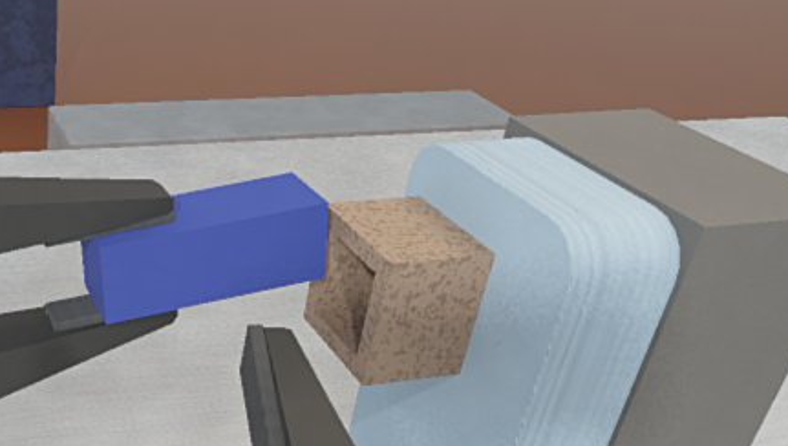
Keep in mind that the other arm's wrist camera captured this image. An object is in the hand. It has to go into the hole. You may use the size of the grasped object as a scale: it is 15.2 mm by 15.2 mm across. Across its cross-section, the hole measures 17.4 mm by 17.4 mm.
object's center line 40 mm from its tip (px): x=103, y=266
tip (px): x=308, y=224
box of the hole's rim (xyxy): [314, 230, 375, 357]
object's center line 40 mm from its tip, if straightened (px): x=102, y=241
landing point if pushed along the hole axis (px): x=326, y=222

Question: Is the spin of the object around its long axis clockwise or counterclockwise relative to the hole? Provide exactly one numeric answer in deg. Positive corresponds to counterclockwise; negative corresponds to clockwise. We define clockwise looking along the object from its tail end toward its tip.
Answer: 1.7
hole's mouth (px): x=343, y=293
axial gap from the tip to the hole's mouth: 3.8 mm

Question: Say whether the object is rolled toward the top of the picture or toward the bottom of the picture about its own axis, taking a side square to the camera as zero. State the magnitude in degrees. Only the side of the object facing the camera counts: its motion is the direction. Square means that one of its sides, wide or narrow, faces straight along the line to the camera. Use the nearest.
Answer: down, 28.4°

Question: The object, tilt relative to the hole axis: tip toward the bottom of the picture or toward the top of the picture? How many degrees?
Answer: up, 6.3°

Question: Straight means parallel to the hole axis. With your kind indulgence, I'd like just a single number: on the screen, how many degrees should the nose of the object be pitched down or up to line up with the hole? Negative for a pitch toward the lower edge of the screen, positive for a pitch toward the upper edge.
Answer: -6.3°

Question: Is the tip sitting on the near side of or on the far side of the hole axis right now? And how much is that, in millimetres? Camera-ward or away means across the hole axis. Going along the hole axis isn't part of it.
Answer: far side, 4.4 mm

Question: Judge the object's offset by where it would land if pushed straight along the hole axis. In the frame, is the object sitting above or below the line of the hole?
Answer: Above
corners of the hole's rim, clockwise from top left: x=330, y=230, x=375, y=273, x=356, y=357, x=314, y=310

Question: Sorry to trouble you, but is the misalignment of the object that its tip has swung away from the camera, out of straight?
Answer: No

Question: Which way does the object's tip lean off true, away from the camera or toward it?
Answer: Toward
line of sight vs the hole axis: 61.5°
